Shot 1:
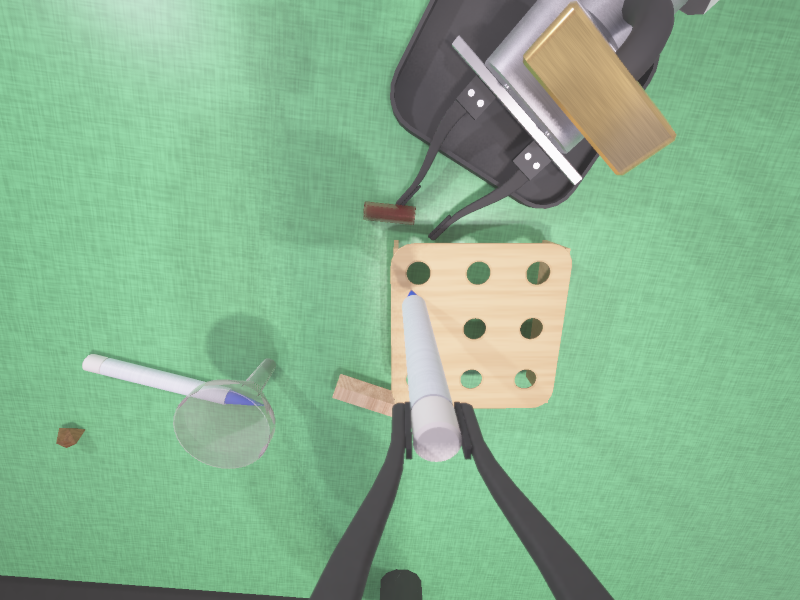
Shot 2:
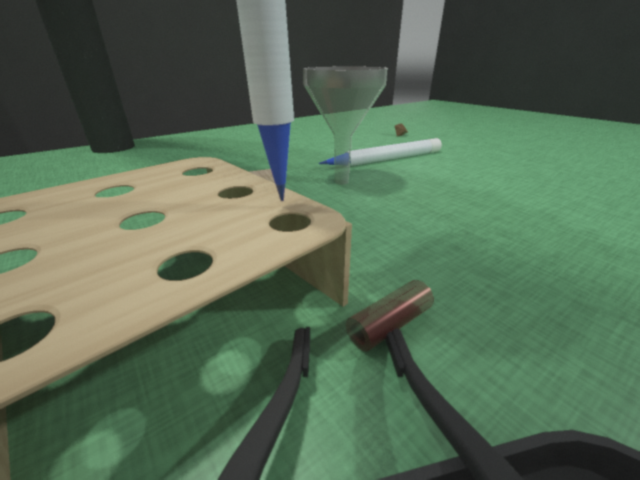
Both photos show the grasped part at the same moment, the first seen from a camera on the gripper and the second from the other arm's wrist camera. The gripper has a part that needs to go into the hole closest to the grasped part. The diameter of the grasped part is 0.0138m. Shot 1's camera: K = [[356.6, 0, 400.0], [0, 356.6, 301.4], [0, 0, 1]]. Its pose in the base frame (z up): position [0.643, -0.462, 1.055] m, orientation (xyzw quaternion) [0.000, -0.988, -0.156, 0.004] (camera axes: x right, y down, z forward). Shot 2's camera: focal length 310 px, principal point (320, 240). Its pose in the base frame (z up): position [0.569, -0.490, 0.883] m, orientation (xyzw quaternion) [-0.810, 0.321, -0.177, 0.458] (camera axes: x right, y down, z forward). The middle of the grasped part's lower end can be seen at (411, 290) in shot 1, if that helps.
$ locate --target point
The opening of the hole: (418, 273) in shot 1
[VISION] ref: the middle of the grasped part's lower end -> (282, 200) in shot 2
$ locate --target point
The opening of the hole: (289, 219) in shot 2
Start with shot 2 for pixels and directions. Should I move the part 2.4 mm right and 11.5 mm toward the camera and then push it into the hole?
Yes. It's already straight, so go ahead.

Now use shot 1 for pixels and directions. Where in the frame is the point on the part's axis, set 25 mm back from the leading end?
(413, 303)

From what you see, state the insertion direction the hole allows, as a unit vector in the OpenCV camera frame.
[-0.01, -0.31, 0.95]

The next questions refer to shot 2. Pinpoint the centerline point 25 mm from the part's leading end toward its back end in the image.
(275, 135)

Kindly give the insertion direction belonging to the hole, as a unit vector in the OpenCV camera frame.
[0.01, 0.86, 0.52]

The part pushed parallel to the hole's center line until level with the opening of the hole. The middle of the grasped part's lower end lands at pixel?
(282, 206)

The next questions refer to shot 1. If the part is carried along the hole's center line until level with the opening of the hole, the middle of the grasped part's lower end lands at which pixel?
(411, 289)

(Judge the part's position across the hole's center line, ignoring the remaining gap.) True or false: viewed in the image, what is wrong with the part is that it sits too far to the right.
False

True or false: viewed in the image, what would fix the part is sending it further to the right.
True
